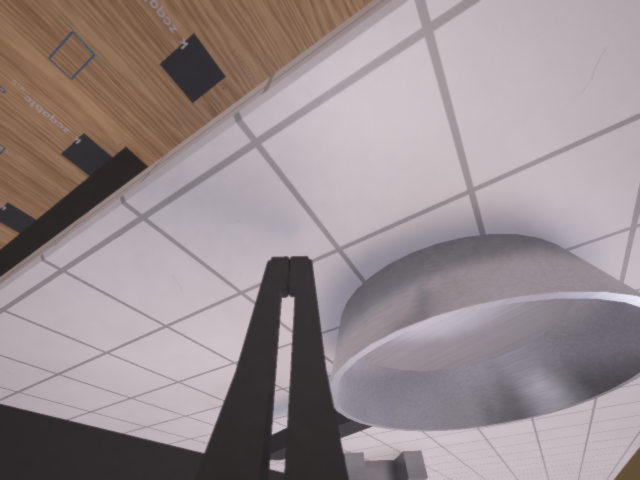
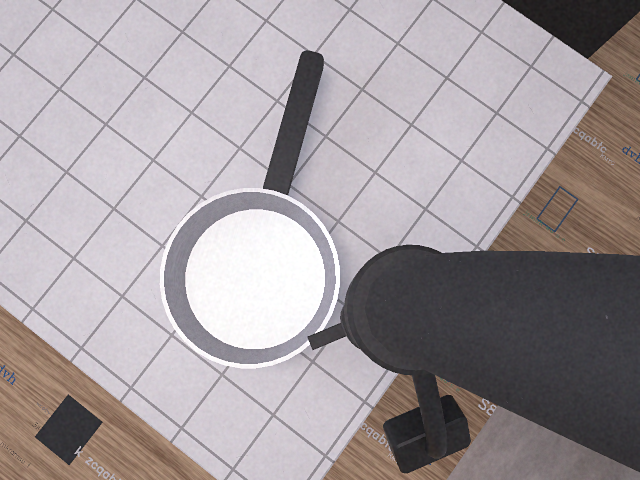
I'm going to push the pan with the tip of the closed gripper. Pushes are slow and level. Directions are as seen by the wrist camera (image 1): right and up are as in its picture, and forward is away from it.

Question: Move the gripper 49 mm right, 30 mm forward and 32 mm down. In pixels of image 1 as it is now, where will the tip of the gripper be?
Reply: (394, 320)

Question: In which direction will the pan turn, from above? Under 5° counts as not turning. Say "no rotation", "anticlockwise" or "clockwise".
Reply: no rotation
